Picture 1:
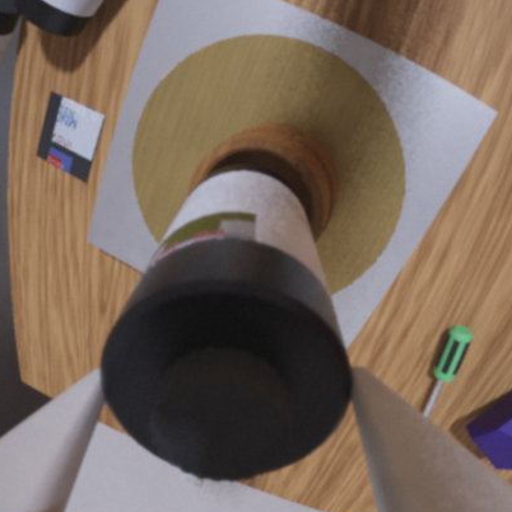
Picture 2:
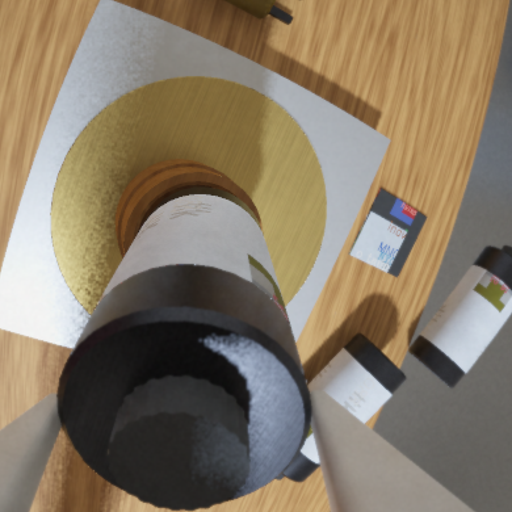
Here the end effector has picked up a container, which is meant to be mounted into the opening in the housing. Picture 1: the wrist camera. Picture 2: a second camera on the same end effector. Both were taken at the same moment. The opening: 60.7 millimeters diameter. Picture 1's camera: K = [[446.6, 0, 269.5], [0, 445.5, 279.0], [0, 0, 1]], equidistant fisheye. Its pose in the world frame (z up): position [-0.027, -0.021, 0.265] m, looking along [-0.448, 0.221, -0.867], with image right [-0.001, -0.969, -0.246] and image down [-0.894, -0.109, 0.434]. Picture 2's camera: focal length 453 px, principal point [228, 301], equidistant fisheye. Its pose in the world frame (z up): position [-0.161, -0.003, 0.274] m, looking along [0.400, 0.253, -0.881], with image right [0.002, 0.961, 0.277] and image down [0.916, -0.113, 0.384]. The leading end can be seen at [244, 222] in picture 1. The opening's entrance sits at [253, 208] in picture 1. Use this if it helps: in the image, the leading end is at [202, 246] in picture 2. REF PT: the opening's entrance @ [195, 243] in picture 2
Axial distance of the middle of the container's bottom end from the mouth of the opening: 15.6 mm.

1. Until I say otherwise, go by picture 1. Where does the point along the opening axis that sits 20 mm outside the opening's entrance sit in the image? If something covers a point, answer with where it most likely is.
[241, 220]

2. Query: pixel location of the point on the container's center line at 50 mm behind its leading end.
[239, 262]

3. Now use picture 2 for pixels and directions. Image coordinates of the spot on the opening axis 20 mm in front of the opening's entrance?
[204, 254]

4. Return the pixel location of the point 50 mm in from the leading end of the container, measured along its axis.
[197, 287]

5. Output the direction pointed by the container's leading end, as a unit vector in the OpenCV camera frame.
[-0.02, -0.42, 0.91]

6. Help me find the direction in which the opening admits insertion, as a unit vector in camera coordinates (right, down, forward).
[-0.28, -0.38, 0.88]

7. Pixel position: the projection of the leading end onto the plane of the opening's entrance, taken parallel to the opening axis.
[195, 238]

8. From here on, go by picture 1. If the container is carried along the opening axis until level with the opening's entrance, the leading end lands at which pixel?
[253, 213]

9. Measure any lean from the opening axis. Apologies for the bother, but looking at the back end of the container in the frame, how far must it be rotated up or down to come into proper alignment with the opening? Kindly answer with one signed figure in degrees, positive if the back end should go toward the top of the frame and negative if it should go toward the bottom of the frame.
-2°

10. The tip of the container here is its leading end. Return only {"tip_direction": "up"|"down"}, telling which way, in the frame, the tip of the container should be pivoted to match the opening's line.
{"tip_direction": "up"}

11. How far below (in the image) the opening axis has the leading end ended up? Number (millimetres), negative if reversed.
+2.7

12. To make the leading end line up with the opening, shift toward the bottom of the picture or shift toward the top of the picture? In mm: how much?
Up, 2.7 mm

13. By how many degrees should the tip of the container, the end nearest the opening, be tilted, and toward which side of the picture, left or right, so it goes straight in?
15° to the right

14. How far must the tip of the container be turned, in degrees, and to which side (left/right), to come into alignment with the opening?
15 degrees, right

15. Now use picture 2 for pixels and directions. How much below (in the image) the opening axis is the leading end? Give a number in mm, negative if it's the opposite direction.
-2.7

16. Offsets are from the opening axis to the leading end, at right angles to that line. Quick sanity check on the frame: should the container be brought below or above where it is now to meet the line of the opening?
Below
